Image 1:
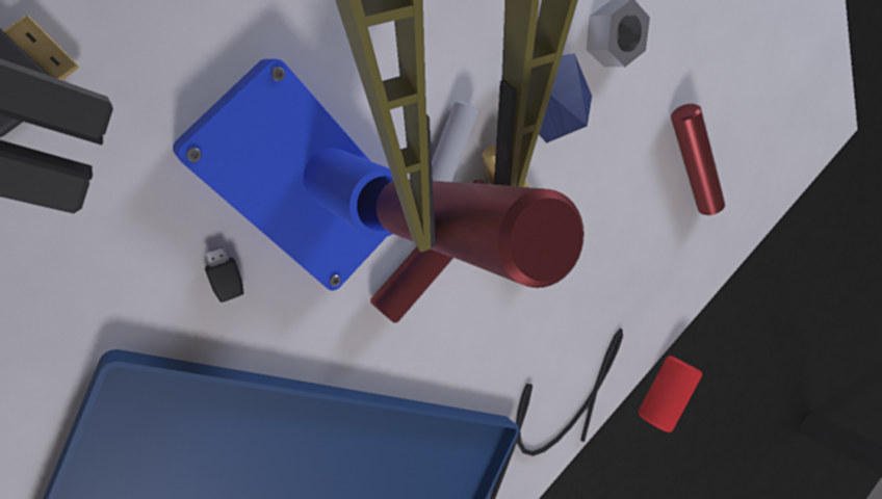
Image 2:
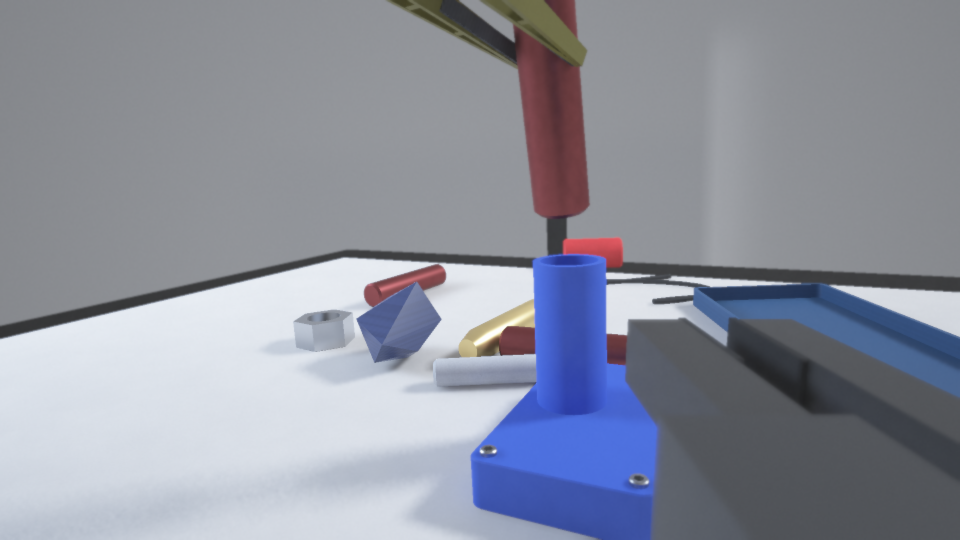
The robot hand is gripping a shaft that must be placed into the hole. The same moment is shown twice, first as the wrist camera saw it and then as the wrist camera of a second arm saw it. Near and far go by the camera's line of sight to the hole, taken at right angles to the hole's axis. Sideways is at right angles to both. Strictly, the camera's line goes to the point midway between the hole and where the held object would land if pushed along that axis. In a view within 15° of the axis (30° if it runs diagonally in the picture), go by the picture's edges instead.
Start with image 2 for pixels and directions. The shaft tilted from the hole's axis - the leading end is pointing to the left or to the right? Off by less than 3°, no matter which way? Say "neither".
Right

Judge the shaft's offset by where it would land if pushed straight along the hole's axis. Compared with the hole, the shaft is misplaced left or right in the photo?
Left

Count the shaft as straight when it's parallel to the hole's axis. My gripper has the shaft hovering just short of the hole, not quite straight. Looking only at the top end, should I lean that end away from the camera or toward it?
Away from the camera.

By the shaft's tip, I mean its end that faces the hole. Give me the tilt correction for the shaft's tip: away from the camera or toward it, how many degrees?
Toward the camera, 13°

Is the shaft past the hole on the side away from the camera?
No

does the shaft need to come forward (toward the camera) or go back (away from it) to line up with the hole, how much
back, 2.4 mm

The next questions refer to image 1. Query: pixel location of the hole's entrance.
(382,203)

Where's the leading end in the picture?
(403,207)

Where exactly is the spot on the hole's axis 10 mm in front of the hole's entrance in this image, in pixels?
(394,210)

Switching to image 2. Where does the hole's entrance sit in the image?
(569,260)

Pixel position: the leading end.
(561,211)

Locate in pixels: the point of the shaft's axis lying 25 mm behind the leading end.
(555,140)

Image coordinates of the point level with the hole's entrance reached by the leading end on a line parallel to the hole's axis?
(563,261)

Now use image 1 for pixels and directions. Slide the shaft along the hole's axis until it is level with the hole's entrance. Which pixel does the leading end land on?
(380,196)
